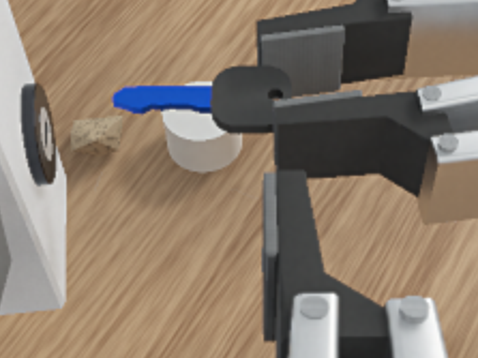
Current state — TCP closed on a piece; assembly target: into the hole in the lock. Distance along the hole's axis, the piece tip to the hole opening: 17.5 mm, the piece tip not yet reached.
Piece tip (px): (113, 100)
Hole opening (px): (46, 133)
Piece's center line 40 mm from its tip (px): (268, 99)
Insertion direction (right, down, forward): [-0.99, 0.10, -0.02]
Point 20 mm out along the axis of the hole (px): (124, 125)
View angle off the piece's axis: 79°
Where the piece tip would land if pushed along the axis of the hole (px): (45, 107)
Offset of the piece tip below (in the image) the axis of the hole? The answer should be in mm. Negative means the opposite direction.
-6.7
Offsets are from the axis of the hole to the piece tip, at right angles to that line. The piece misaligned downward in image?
No
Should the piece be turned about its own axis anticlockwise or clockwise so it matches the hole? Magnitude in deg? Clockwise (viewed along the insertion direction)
Can't tell exactly from this view: probably between 29° clockwise and 5° anticlockwise. I'd look again from closer, or from another side.
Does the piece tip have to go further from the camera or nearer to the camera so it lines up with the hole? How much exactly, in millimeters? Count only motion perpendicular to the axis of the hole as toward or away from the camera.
Hard to tell from this view: somewhere between 8.0 mm nearer and 5.0 mm further. A closer look or another angle would help.
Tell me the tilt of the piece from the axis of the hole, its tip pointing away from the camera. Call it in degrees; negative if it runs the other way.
+5
